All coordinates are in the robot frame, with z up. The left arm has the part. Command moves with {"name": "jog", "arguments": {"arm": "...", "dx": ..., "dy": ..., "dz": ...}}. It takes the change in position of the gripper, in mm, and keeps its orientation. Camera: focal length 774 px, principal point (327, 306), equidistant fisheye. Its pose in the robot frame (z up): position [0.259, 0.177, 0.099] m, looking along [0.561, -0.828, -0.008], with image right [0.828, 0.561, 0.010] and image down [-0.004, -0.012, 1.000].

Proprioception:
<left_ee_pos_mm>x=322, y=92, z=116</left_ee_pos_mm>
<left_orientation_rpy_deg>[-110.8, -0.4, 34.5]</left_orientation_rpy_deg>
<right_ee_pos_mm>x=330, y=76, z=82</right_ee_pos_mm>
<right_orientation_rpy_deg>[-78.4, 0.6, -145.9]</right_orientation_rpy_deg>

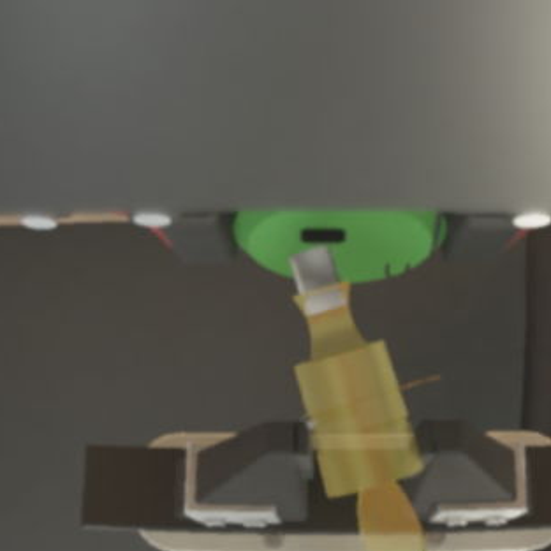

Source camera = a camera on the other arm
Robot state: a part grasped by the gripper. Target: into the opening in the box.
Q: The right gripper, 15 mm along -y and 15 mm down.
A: {"name": "jog", "arguments": {"arm": "right", "dx": 0, "dy": -15, "dz": -15}}

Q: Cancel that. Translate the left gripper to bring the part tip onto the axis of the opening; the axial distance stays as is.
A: {"name": "jog", "arguments": {"arm": "left", "dx": 4, "dy": -3, "dz": 2}}

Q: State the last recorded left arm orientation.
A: [-110.8, -0.4, 34.5]
